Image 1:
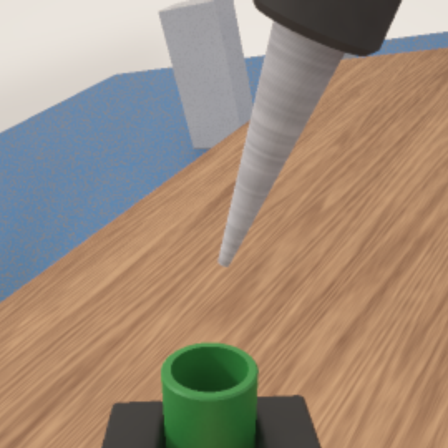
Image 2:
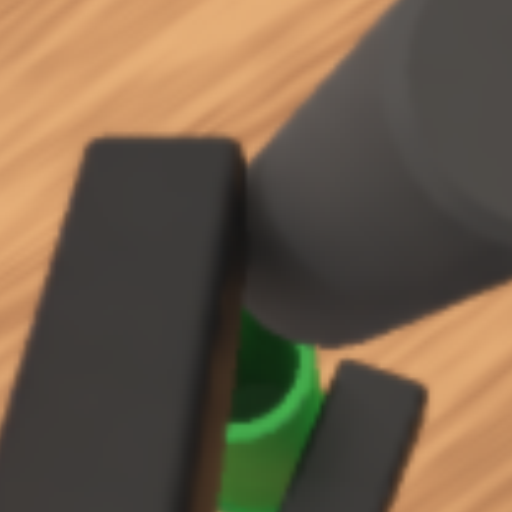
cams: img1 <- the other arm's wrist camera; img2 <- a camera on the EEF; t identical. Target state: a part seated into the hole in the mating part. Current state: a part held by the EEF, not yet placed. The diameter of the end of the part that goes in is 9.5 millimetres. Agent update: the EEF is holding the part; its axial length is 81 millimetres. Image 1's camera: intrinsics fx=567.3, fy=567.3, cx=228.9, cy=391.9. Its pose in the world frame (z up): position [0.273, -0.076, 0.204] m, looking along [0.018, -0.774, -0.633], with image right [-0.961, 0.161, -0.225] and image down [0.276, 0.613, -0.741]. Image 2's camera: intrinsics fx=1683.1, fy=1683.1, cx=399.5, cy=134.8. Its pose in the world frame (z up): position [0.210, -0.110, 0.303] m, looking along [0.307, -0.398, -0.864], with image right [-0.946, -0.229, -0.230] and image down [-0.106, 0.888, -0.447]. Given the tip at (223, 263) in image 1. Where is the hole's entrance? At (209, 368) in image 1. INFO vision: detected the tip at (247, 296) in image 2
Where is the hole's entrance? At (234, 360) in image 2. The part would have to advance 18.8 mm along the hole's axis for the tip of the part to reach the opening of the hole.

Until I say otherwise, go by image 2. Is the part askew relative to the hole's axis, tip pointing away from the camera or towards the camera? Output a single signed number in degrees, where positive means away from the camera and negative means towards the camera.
15
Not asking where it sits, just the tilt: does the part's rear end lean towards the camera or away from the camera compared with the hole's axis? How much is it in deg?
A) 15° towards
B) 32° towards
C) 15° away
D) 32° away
A
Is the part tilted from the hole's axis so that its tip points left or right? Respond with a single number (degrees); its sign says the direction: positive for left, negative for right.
12
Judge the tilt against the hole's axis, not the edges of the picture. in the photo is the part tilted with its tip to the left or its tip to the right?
left
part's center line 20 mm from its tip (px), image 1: (272, 135)
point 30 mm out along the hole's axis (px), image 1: (207, 194)
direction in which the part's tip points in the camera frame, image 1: [-0.33, 0.70, 0.64]
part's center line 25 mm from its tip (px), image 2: (304, 256)
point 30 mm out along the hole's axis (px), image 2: (205, 262)
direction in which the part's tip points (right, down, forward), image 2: [-0.27, 0.22, 0.94]
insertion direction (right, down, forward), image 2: [0.00, 0.41, 0.91]
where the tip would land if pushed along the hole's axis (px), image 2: (261, 355)
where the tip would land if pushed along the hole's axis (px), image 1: (223, 362)
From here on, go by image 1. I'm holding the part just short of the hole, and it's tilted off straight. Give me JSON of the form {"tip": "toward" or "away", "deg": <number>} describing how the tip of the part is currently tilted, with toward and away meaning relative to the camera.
{"tip": "away", "deg": 4}
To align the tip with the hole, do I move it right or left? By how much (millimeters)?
2.3 mm left
